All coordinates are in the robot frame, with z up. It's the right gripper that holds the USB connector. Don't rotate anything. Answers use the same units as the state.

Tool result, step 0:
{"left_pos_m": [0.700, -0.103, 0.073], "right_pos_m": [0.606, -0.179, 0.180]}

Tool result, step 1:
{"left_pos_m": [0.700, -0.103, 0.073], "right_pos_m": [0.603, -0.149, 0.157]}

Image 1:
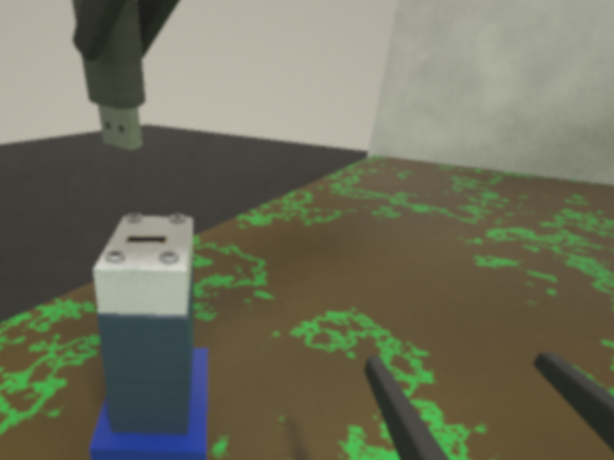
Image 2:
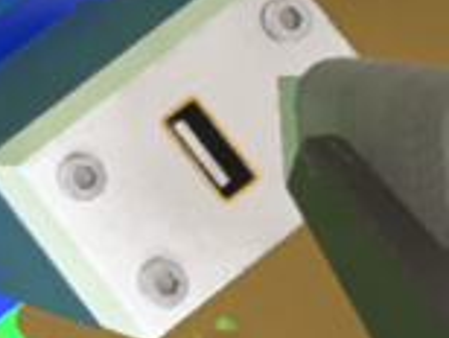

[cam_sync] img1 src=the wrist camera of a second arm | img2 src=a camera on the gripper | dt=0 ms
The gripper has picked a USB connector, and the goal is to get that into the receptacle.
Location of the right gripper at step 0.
[0.606, -0.179, 0.180]

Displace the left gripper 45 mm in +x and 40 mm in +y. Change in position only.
[0.045, 0.040, 0.000]
